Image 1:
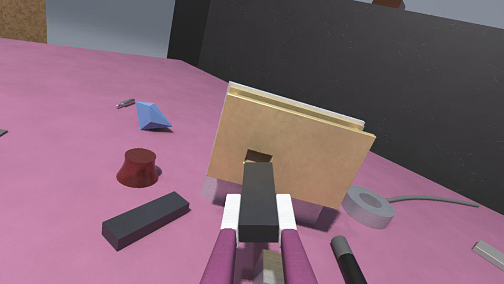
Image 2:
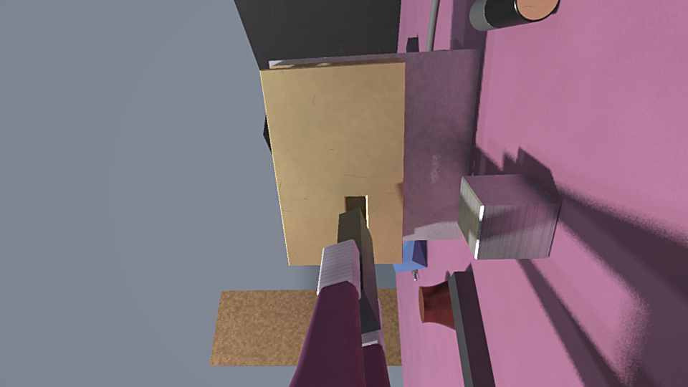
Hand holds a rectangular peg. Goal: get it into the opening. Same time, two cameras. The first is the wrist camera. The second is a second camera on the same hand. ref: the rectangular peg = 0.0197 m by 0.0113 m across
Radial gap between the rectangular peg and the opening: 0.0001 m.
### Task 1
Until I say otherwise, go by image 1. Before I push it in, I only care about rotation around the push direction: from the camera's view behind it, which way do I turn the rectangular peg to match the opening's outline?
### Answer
Clockwise
